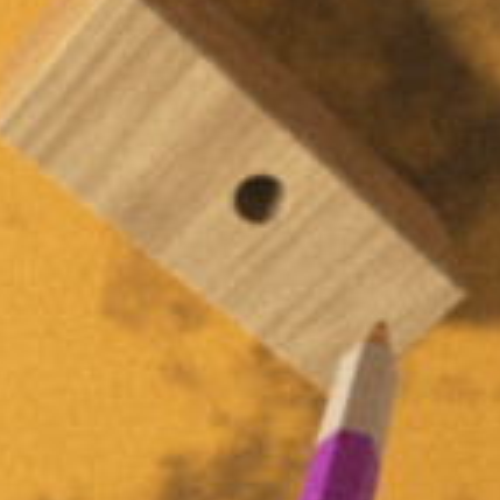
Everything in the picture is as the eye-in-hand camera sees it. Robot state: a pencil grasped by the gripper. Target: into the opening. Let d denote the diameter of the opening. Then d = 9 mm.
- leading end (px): (381, 323)
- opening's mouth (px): (261, 200)
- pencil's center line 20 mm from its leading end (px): (366, 385)
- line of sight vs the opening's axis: 25.1°
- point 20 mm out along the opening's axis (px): (270, 255)
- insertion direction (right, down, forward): [-0.11, -0.64, 0.76]
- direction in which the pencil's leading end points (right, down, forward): [0.15, -0.56, 0.82]
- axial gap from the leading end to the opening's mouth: 40.7 mm
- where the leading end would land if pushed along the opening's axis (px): (345, 202)
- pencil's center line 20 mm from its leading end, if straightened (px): (404, 399)
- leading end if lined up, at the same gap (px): (283, 322)

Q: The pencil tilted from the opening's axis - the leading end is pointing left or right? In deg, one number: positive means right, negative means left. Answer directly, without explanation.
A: 13.3

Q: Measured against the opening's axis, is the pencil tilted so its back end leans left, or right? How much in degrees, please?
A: 13.3° left

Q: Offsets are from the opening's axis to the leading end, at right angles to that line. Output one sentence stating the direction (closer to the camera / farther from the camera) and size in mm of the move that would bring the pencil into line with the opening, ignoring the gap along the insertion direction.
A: Move it 4.2 mm closer to the camera.

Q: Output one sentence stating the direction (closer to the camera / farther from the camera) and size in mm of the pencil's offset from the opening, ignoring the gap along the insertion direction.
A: The pencil is 4.2 mm farther from the camera.

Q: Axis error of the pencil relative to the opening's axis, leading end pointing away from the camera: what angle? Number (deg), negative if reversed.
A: 9.0

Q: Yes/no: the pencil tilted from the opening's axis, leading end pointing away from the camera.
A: yes
